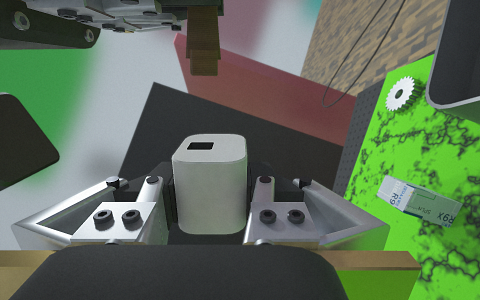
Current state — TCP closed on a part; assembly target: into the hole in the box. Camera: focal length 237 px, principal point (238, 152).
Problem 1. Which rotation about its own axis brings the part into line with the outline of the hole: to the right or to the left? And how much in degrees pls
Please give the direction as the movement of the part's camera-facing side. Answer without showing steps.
Left, 12°

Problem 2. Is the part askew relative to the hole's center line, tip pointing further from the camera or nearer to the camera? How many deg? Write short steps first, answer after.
Tip at (203, 75)
20 mm back along its center line: (202, 16)
If it were straight, that would be at (200, 16)
The difference has a component of 0.4 px nearer to the camera
At about 0.56 px/mm, that's 0.4 / 0.56 = 0.7 mm
Its back end leans asin(0.7 / 20) = 2° that way, so its tip points further from the camera
=> Further, 2°

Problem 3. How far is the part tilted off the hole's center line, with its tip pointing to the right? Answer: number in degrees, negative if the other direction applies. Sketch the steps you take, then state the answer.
Tip at (203, 75)
20 mm back along its center line: (202, 16)
If it were straight, that would be at (200, 16)
The difference has a component of 1.8 px to the right
At about 2.8 px/mm, that's 1.8 / 2.8 = 0.6 mm
Its back end leans asin(0.6 / 20) = 2° that way, so its tip points to the left
=> -2

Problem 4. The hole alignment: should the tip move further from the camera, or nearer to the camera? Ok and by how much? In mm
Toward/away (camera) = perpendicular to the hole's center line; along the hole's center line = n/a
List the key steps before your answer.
Tip at (203, 75), hole at (200, 145)
Gap along the axis ≈ 28.7 mm
Pushed straight in, it lands at (206, 145)
Its miss has a component of 0.4 px further from the camera
Scale that way ≈ 0.71 px/mm
Offset = 0.4 / 0.71 = 0.6 mm
=> Nearer, 0.6 mm

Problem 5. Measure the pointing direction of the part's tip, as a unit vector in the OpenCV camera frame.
[-0.03, 0.93, 0.36]
